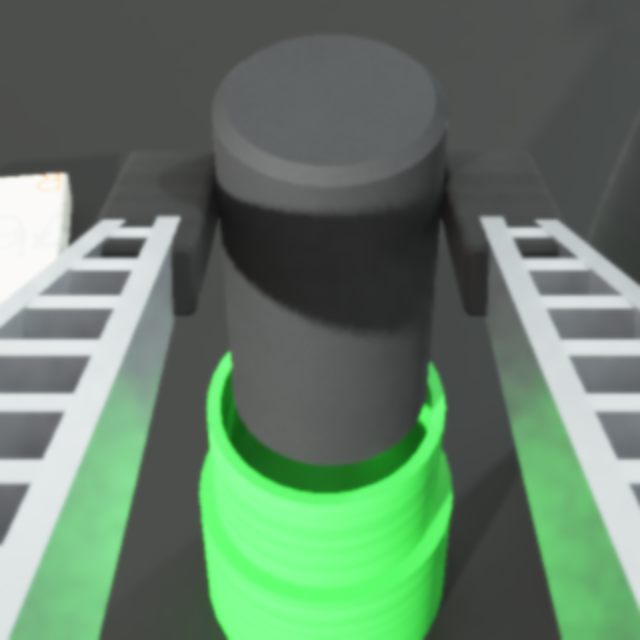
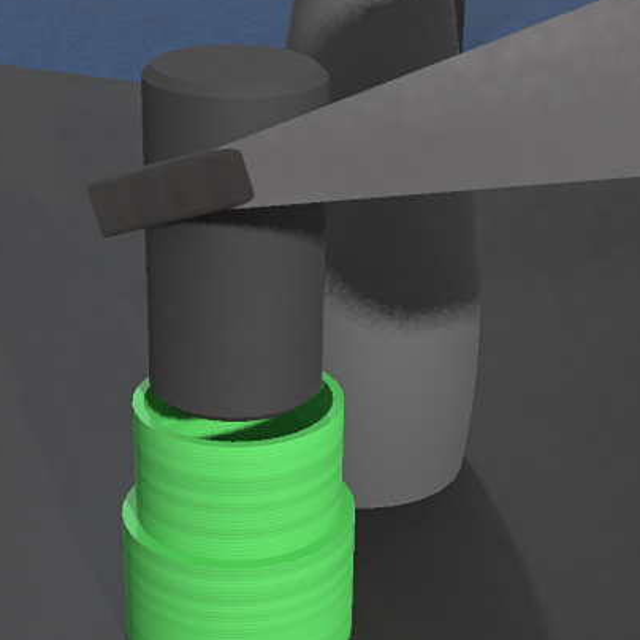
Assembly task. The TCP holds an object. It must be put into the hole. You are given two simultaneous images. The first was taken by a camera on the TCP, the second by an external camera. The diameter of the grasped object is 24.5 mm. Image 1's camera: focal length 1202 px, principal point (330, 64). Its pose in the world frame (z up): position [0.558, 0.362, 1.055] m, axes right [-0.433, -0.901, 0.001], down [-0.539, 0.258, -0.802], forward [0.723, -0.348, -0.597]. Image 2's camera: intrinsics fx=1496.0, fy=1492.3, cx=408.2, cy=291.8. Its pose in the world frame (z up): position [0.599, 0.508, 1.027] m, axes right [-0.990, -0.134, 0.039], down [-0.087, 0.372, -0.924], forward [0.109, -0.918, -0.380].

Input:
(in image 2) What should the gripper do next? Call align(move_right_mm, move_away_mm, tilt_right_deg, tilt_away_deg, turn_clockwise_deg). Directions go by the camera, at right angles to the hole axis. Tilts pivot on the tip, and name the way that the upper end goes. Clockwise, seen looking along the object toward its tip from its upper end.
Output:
align(0.4, -1.0, 0, 0, 0)
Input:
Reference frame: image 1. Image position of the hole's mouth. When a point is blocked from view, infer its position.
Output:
(326, 400)
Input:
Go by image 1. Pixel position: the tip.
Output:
(330, 388)
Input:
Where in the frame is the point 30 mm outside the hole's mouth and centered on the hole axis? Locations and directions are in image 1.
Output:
(325, 229)
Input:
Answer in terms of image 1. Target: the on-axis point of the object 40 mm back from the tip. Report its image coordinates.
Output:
(330, 148)
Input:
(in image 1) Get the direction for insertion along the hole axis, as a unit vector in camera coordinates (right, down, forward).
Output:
[0.00, 0.80, 0.60]
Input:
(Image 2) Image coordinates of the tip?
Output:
(236, 386)
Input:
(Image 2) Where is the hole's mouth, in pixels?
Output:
(239, 397)
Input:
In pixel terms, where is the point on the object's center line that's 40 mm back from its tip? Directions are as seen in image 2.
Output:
(235, 116)
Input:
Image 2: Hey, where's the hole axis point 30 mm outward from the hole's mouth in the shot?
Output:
(238, 198)
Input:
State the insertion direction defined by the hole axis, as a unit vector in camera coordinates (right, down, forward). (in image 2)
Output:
[-0.04, 0.92, 0.38]
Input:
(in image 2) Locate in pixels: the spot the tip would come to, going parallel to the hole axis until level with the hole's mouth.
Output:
(236, 394)
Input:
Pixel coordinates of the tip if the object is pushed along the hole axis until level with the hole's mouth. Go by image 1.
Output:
(330, 394)
